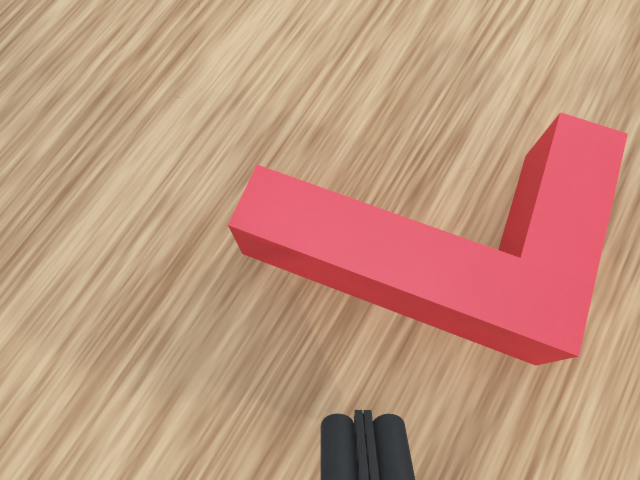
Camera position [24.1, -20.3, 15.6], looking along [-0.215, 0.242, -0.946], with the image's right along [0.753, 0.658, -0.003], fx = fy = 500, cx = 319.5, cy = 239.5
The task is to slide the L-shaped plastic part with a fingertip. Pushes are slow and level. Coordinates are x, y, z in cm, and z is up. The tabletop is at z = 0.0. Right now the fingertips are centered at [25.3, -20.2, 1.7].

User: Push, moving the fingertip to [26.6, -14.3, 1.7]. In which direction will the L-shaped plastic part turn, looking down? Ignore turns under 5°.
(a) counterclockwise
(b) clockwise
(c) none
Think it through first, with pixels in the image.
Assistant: The push goes from [361, 442] to [529, 304].
In the image, it goes mostly right.
The center of mass is at [453, 248]. Projected to the push's height, it's at [456, 244].
The push's line passes below the center of mass.
Pushing right, below the center of mass, turns it counterclockwise.
Answer: a

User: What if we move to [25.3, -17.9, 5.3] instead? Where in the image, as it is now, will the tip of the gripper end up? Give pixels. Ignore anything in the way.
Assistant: [447, 361]

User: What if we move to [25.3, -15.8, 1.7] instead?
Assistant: [461, 315]

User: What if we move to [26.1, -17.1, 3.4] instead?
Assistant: [473, 365]
